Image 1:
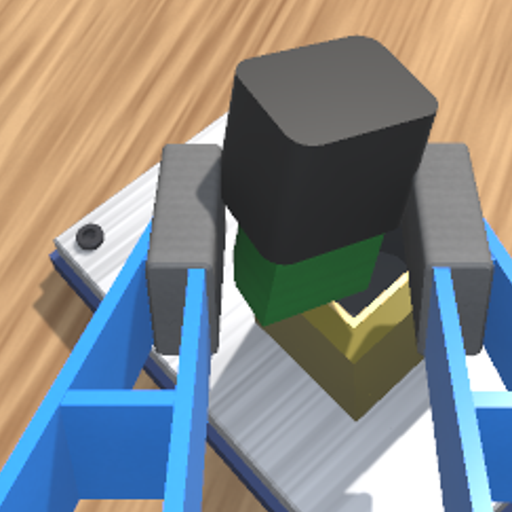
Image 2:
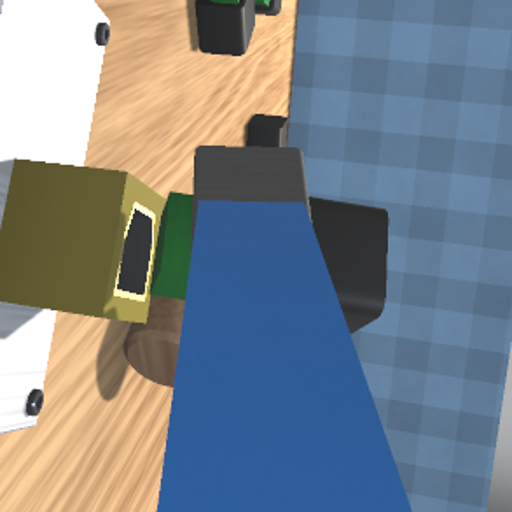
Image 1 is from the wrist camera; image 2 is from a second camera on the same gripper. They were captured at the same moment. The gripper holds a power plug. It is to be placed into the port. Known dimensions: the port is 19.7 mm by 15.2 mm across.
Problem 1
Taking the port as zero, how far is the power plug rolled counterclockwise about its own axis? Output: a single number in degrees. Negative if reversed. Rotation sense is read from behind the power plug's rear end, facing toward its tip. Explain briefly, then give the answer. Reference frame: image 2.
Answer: Across its tip, its midline runs from (154, 282) to (165, 203)
Matched to the port, that would run from (153, 283) to (166, 201)
So it's rolled about 12° clockwise
Final answer: -12
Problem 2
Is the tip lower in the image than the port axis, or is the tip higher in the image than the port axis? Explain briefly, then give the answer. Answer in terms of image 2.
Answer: Tip at (159, 242), port at (137, 252)
Gap along the axis ≈ 7.7 mm
Pushed straight in, it lands at (118, 236)
Its miss has a component of 13.5 px toward the top of the picture
Scale that way ≈ 5.49 px/mm
Offset = 13.5 / 5.49 = 2.5 mm
Final answer: Higher
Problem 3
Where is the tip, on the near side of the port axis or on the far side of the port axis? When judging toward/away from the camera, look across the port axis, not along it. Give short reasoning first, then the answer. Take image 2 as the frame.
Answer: Image 2: tip at (159, 242), port at (137, 252)
Image 1: tip at (291, 274), port at (363, 251)
Let g be the gap along the axis, d the offset away from image 2's camera, and s the offset downward in image 2
s ≈ -2.5 mm
In image 2 it looks 3.6 mm out along the axis: 0.96 g + 0.27 d = 3.6
In image 1 it looks -11.2 mm across the axis (right is positive): 0.66 d + 0.75 s = -11.2
Solving: g = 7.7 mm, d = -14.1 mm
Final answer: Near side
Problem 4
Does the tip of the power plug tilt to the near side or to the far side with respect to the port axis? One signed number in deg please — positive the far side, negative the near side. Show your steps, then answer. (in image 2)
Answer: If it were straight, the power plug would be seen about 76° from end-on
It's seen about 94° from end-on
Its rear end leans 94 - 76 = 18° to the far side, so its tip points to the near side
Final answer: -18
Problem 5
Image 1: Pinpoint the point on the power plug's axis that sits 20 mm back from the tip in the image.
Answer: (314, 179)
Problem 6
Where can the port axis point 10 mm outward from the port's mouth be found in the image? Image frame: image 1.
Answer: (362, 217)
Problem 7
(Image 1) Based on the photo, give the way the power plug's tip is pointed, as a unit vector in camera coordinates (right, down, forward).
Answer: [-0.15, 0.80, 0.58]
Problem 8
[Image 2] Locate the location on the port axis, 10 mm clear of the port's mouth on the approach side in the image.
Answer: (187, 260)
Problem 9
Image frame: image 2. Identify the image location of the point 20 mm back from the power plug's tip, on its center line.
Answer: (271, 259)
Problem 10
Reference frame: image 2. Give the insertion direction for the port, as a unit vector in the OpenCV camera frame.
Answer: [-0.97, -0.11, 0.23]
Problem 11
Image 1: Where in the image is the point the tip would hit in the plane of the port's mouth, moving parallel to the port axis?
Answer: (294, 299)
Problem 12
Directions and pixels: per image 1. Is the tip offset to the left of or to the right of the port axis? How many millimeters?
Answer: 11.7 mm left
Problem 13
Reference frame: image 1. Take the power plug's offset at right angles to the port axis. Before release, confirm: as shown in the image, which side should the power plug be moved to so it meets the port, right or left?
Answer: Right
